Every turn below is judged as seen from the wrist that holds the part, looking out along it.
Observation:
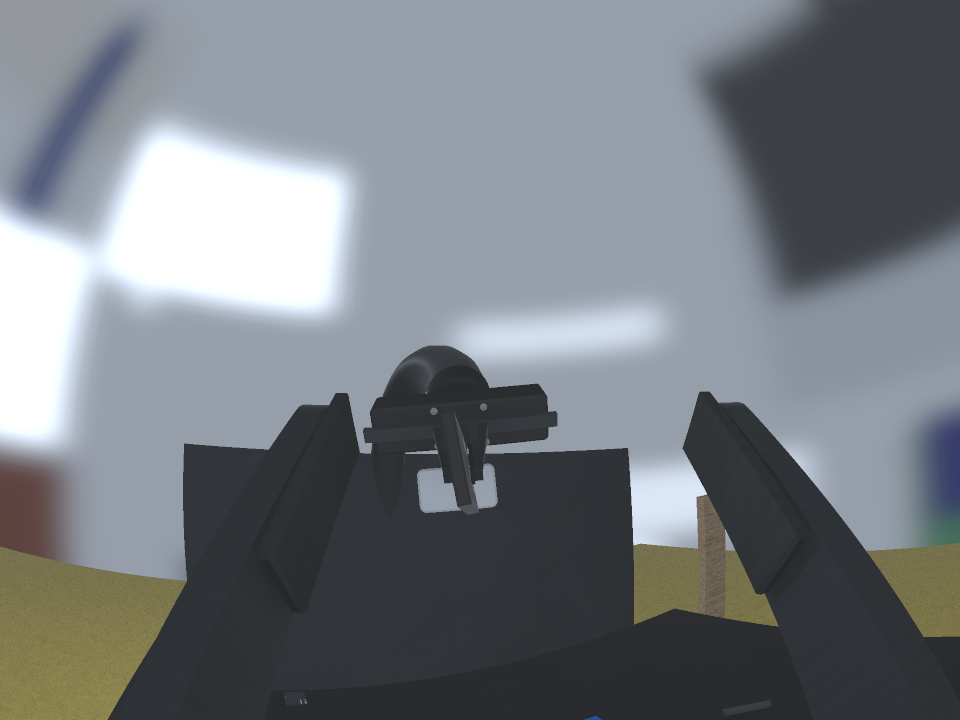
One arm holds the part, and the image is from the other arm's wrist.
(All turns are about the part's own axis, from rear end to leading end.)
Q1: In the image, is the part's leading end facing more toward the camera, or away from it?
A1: toward

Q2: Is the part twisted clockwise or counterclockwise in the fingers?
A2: clockwise

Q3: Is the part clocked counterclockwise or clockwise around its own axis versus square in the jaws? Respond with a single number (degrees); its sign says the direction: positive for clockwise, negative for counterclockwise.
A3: 6
